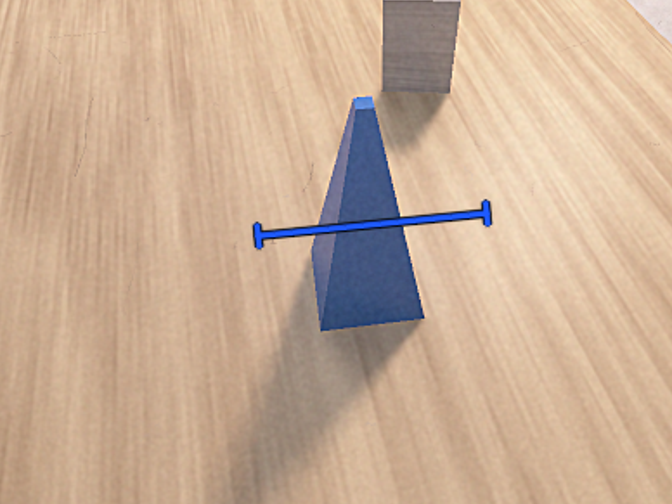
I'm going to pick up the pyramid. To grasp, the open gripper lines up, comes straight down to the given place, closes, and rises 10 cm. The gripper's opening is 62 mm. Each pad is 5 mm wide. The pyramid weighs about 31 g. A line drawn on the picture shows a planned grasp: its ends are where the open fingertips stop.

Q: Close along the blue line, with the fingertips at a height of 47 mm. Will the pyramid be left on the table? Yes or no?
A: Yes
